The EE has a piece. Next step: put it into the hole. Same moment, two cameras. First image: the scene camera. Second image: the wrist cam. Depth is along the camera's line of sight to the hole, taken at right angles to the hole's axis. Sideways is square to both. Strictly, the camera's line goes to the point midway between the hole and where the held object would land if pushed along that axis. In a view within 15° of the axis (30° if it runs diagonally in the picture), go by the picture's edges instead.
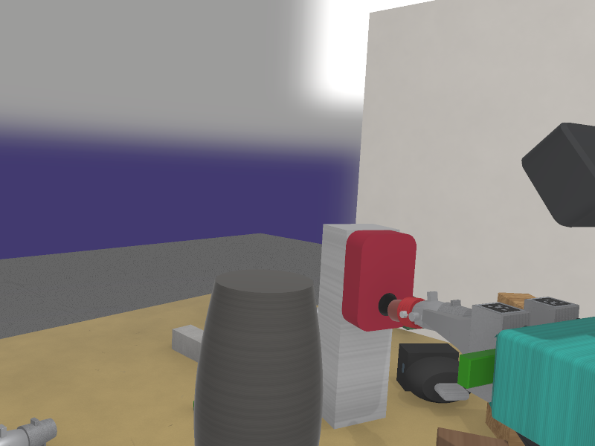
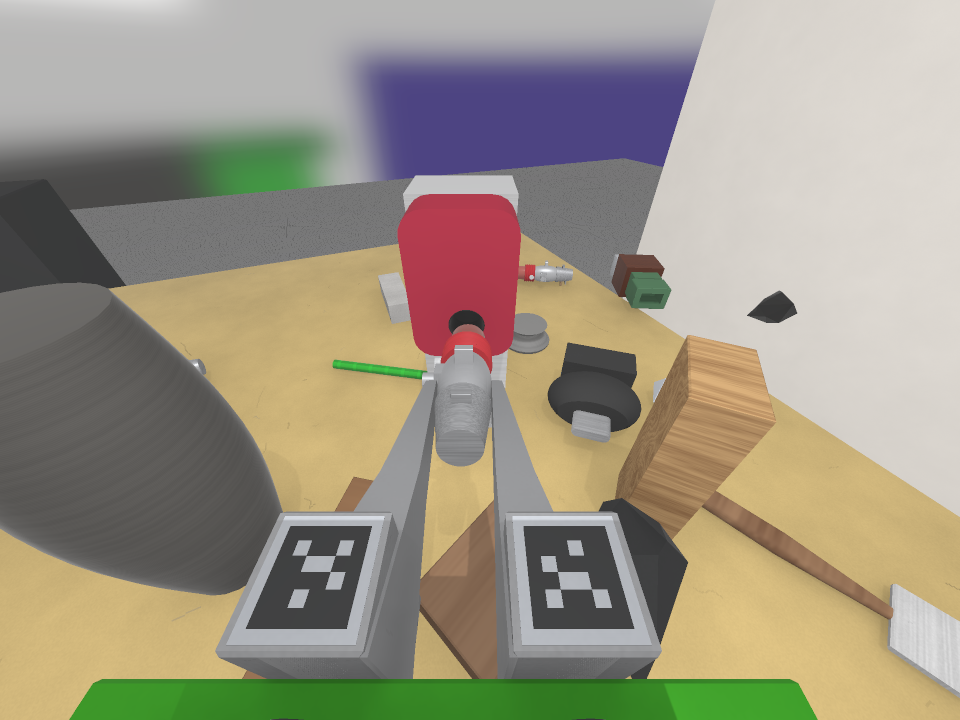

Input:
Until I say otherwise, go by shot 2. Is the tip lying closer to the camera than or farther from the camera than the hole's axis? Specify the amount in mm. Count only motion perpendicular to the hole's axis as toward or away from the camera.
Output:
Farther, 2 mm
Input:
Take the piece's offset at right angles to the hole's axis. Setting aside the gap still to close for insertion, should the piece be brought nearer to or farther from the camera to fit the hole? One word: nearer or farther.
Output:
nearer
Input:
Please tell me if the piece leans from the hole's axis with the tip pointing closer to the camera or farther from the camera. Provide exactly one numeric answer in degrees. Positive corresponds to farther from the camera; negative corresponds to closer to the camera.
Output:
12
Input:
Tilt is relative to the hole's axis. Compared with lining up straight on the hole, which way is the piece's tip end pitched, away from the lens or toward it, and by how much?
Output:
Away from the lens, 12°
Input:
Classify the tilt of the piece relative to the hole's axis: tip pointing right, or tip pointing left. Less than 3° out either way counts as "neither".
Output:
neither
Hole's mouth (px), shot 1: (387, 304)
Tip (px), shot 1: (395, 310)
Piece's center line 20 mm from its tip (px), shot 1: (416, 313)
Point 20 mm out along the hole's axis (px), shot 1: (407, 313)
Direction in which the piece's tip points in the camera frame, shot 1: [-0.44, 0.09, 0.89]
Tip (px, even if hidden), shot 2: (468, 339)
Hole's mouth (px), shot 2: (466, 325)
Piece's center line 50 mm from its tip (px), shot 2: (462, 415)
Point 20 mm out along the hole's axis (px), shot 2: (464, 355)
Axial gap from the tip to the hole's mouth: 7 mm
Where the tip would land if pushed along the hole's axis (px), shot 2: (468, 328)
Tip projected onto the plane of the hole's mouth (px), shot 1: (388, 306)
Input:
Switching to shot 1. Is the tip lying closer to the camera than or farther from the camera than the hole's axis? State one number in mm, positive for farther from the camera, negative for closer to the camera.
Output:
2
